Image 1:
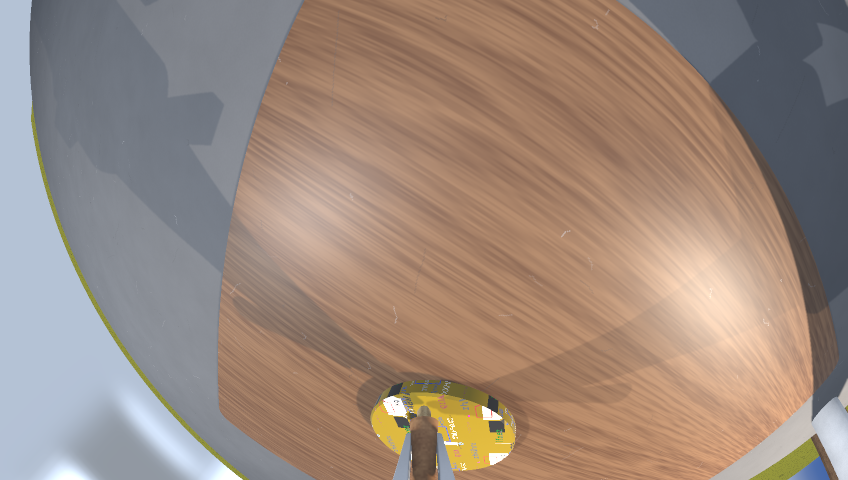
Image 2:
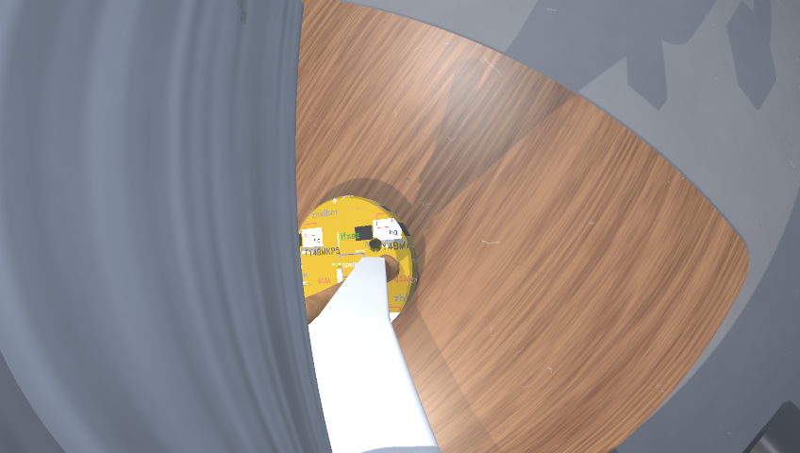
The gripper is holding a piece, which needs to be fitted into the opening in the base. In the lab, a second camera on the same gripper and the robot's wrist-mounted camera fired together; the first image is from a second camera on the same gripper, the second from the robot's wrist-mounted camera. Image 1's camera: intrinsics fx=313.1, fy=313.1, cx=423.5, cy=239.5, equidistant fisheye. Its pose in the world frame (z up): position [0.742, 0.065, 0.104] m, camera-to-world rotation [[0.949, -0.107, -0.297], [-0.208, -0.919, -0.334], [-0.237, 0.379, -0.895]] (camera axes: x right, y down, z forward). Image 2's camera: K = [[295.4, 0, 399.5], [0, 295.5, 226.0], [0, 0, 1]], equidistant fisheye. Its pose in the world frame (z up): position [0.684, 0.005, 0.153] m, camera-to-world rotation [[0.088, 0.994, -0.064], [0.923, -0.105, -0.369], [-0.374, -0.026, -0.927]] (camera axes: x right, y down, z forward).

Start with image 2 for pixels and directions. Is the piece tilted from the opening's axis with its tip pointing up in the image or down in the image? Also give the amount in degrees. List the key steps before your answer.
Tip at (396,262)
50 mm back along its center line: (331,300)
If it were straight, that would be at (343,273)
The difference has a component of 26.3 px down in the image
At about 2.64 px/mm, that's 26.3 / 2.64 = 10.0 mm
Its tail end leans asin(10.0 / 50) = 12° that way, so its tip points up in the image
Answer: up, 12°
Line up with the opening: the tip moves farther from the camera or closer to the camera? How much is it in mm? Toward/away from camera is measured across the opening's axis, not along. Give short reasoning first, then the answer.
Image 2: tip at (396,262), opening at (375,244)
Image 1: tip at (424,407), opening at (411,416)
Let g be the gap along the axis, d the offset away from image 2's camera, and s the offset downward in image 2
s ≈ 10.7 mm
In image 2 it looks -10.1 mm out along the axis: 0.45 g + 0.89 d - 0.07 s = -10.1
In image 1 it looks -6.2 mm out along the axis: 0.84 g + 0.48 d - 0.25 s = -6.2
Solving: g = 2.5 mm, d = -11.8 mm
Answer: farther, 11.8 mm
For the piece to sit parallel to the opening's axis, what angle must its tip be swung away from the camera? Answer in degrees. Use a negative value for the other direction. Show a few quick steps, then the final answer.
Tip at (396,262)
50 mm back along its center line: (331,300)
If it were straight, that would be at (343,273)
The difference has a component of 17.8 px farther from the camera
At about 2.16 px/mm, that's 17.8 / 2.16 = 8.2 mm
Its tail end leans asin(8.2 / 50) = 9° that way, so its tip points closer to the camera
Answer: 9
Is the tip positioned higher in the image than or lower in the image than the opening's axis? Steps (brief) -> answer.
Tip at (396,262), opening at (375,244)
Gap along the axis ≈ 2.6 mm
Pushed straight in, it lands at (398,261)
Its miss has a component of 20.0 px down in the image
Scale that way ≈ 1.87 px/mm
Offset = 20.0 / 1.87 = 10.7 mm
Answer: lower
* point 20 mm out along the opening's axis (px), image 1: (401,447)
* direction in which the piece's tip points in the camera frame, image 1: [0.00, -0.48, 0.87]
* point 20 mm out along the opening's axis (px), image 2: (356,246)
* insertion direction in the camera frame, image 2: [0.37, 0.03, 0.93]
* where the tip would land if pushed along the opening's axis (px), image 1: (425,403)
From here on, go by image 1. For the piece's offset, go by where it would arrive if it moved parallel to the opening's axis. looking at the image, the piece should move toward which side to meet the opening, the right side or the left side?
the left side
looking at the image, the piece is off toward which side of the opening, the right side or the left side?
the right side
